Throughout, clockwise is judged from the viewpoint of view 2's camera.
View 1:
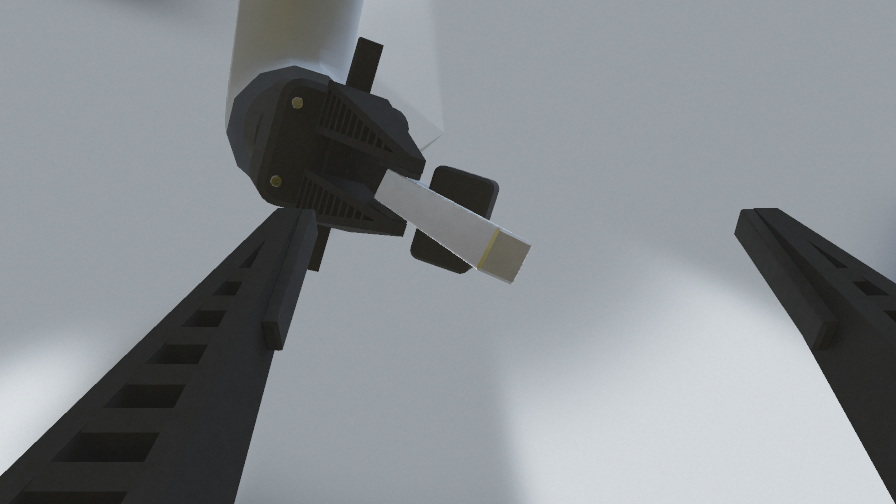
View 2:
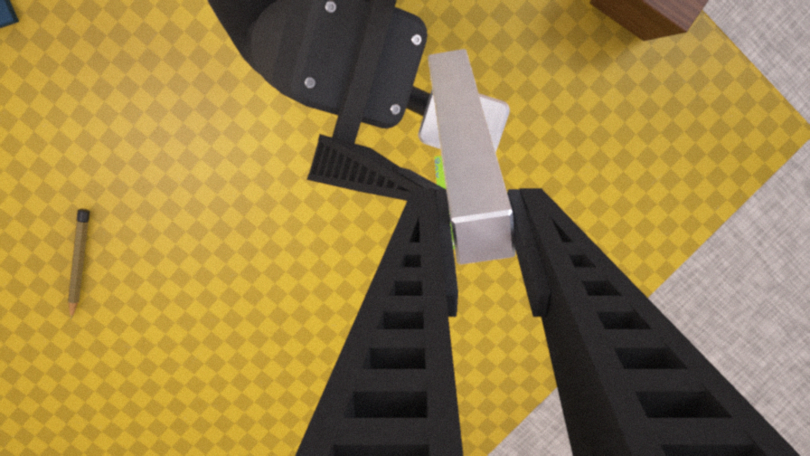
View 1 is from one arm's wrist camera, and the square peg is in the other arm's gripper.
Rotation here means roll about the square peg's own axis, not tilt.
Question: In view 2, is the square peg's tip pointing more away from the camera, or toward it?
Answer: Away
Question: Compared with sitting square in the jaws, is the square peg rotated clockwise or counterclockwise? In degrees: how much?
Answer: Counterclockwise, 9°
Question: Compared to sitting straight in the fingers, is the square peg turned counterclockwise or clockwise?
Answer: Counterclockwise
